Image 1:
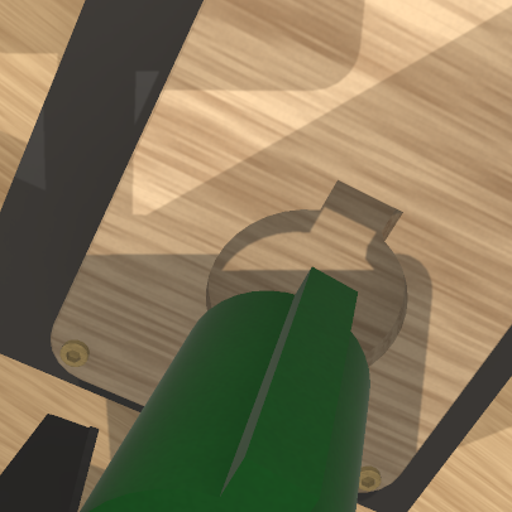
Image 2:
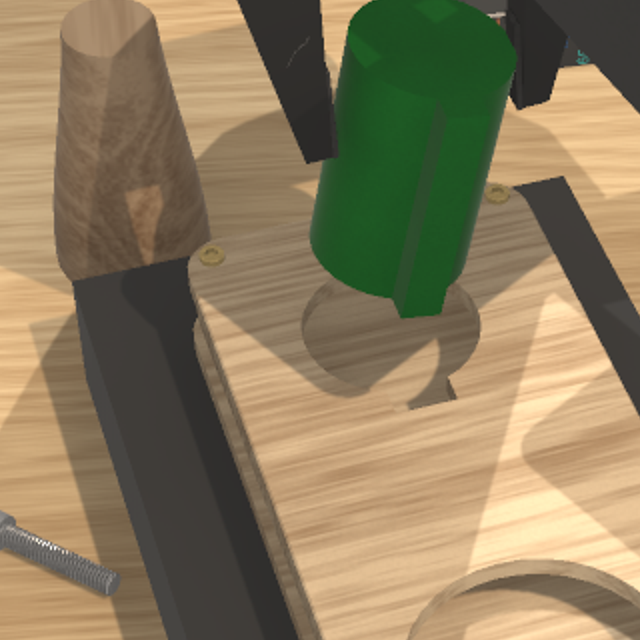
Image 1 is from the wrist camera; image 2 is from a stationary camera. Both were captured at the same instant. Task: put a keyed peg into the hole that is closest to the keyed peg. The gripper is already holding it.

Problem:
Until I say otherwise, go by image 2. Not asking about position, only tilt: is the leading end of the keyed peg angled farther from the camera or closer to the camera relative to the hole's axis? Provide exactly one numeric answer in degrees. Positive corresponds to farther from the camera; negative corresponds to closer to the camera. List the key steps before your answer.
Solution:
If it were straight, the keyed peg would be seen about 46° from end-on
It's seen about 49° from end-on
Its tail end leans 49 - 46 = 3° farther from the camera, so its leading end points closer to the camera
Answer: -3

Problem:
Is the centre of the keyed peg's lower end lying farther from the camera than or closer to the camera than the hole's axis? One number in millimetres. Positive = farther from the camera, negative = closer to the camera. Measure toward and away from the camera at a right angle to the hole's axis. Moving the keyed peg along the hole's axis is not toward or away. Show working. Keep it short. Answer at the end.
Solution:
Image 2: leading end at (388, 244), hole at (391, 325)
Image 1: leading end at (274, 378), hole at (306, 301)
Let g be the gap along the axis, d the offset away from image 2's camera, and s the offset to the right in image 2
s ≈ -0.5 mm
In image 2 it looks 15.3 mm out along the axis: 0.7 g + 0.72 d = 15.3
In image 1 it looks -5.3 mm across the axis (right is positive): -0.72 d - 0.7 s = -5.3
Solving: g = 13.8 mm, d = 7.8 mm
Answer: 7.8

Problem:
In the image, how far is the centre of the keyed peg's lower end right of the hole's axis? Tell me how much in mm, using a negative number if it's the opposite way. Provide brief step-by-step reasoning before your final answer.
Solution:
Leading end at (388, 244), hole at (391, 325)
Gap along the axis ≈ 14.0 mm
Pushed straight in, it lands at (388, 296)
Its miss has a component of 2.6 px left
Scale that way ≈ 5.2 px/mm
Offset = 2.6 / 5.2 = 0.5 mm
Answer: -0.5

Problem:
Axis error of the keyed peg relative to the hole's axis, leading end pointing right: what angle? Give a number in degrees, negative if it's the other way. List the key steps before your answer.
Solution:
Leading end at (388, 244)
30 mm back along its center line: (415, 121)
If it were straight, that would be at (387, 123)
The difference has a component of 27.9 px right
At about 5.56 px/mm, that's 27.9 / 5.56 = 5.0 mm
Its tail end leans asin(5.0 / 30) = 10° that way, so its leading end points left
Answer: -10
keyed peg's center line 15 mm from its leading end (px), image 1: (255, 433)
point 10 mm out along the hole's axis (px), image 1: (306, 333)
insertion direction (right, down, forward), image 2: [-0.03, 0.67, 0.74]
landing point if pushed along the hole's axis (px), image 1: (276, 331)
